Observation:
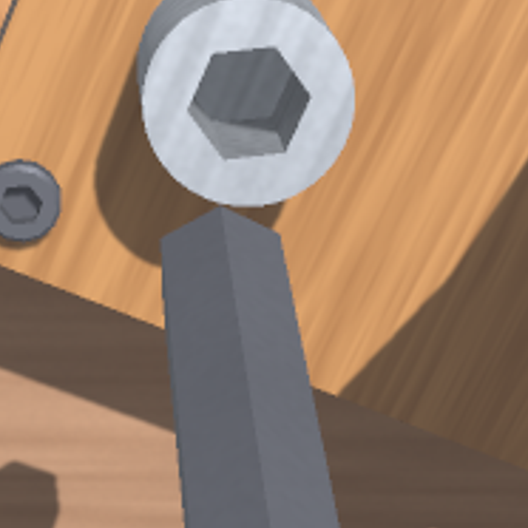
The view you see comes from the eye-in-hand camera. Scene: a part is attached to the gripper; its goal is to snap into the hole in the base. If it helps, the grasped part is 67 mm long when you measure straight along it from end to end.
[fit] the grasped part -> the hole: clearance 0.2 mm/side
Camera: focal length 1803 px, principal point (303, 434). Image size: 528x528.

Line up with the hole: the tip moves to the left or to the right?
Right
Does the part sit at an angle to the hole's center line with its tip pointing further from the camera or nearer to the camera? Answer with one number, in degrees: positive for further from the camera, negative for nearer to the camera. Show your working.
Tip at (220, 261)
20 mm back along its center line: (250, 465)
If it were straight, that would be at (250, 393)
The difference has a component of 73.0 px further from the camera
At about 18.08 px/mm, that's 73.0 / 18.08 = 4.0 mm
Its tail end leans asin(4.0 / 20) = 12° that way, so its tip points nearer to the camera
=> -12
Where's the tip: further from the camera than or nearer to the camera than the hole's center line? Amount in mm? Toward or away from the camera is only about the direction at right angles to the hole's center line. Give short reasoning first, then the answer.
Tip at (220, 261), hole at (249, 103)
Gap along the axis ≈ 17.6 mm
Pushed straight in, it lands at (200, 177)
Its miss has a component of 56.8 px further from the camera
Scale that way ≈ 14.35 px/mm
Offset = 56.8 / 14.35 = 4.0 mm
=> 4.0 mm further
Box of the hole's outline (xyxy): [190, 47, 308, 159]
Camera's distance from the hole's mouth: 12.4 cm
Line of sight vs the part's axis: 31°
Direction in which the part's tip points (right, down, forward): [-0.11, -0.59, 0.80]
